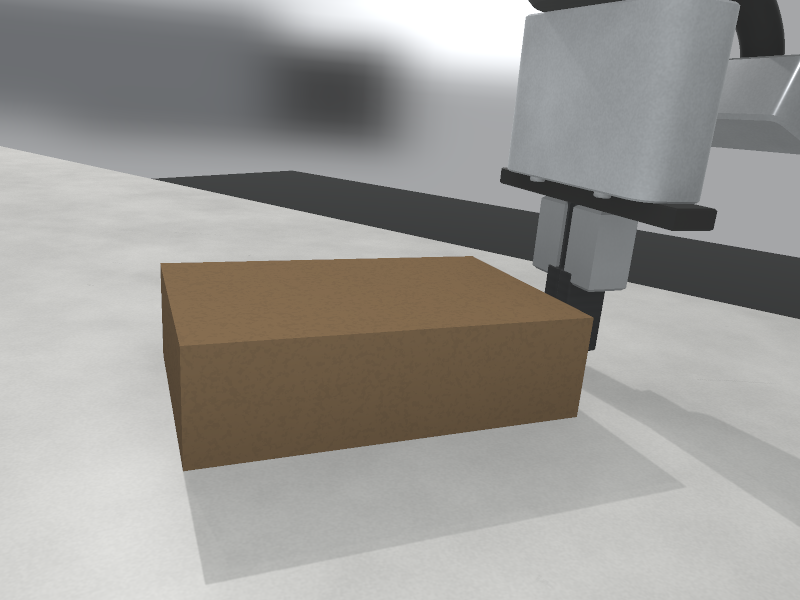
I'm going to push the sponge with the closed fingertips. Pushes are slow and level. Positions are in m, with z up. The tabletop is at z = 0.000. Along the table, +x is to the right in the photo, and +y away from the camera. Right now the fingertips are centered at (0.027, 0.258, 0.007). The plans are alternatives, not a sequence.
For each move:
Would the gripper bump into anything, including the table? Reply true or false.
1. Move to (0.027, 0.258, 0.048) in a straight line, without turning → false
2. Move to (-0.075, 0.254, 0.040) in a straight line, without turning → true
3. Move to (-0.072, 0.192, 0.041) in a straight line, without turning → true
